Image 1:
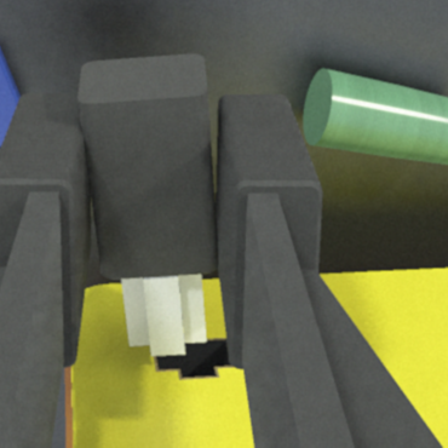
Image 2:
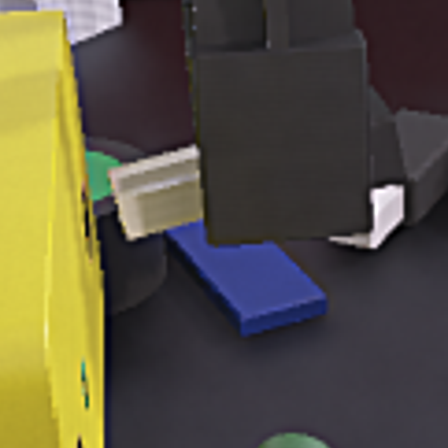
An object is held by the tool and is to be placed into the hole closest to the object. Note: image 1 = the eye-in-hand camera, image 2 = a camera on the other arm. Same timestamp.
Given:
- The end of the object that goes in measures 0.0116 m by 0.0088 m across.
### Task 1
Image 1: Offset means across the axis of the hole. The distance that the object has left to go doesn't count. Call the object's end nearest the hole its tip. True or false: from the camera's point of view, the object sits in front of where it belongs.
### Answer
True

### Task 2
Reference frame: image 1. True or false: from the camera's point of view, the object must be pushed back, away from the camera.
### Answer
True

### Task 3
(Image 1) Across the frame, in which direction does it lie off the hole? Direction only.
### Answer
left

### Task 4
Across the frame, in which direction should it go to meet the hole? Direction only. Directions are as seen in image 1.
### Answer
right

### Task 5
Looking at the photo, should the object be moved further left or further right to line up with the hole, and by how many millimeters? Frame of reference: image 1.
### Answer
Further right, 4.1 mm

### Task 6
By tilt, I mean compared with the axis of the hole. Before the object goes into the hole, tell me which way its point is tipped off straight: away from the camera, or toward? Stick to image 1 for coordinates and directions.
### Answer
Away

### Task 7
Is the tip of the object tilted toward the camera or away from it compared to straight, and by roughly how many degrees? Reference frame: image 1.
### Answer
Away from the camera, 10°

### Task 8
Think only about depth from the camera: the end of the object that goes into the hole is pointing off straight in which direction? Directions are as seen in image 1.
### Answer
Away from the camera

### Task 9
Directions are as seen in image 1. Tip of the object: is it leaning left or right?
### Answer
Right.

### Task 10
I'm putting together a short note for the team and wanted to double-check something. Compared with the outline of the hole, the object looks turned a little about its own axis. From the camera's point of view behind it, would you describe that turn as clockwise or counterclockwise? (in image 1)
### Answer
Clockwise

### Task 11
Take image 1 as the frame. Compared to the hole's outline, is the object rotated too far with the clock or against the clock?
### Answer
with

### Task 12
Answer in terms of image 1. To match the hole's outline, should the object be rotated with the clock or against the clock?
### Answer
against
